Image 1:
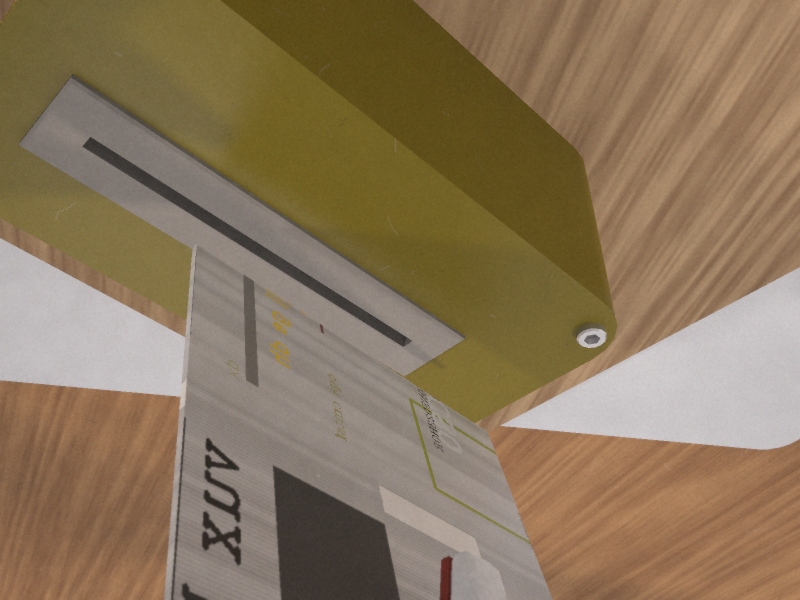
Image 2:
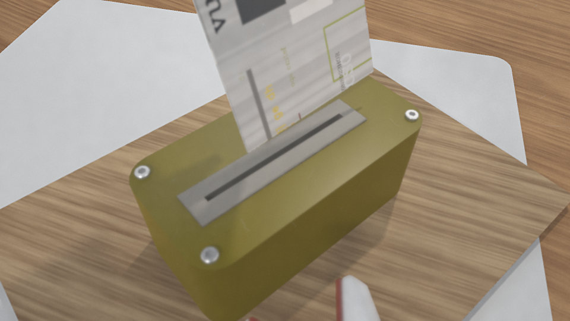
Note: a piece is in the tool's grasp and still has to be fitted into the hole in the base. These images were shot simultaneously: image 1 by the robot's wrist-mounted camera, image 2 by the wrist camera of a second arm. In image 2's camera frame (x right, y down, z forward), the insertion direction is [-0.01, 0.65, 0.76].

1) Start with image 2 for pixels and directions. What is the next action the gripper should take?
Tilt the piece's tail end 15 degrees to the right and 12 degrees nearer to the camera, pivoting on its tip. Move the piece 0.0106 m to the left and 0.0120 m nearer to the camera. Then slide it straight in.
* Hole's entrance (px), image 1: x=265, y=254
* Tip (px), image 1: x=354, y=349
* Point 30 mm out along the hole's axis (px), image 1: x=233, y=436
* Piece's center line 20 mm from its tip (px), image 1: x=375, y=442
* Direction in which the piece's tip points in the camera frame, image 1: [-0.17, -0.52, 0.84]
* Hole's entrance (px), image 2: x=279, y=153
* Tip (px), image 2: x=315, y=109
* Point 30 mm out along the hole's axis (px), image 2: x=279, y=77
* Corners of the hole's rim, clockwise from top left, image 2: x=204, y=196, x=338, y=113, x=342, y=116, x=208, y=201
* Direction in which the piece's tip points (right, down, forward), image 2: [0.23, 0.78, 0.58]
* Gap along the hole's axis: 0.0086 m
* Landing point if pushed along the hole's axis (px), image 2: x=313, y=128
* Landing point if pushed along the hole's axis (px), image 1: x=358, y=304
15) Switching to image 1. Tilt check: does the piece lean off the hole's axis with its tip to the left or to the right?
Left
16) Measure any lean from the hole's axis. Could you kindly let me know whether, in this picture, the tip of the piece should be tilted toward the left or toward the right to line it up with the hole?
The tip should be tilted toward the right.
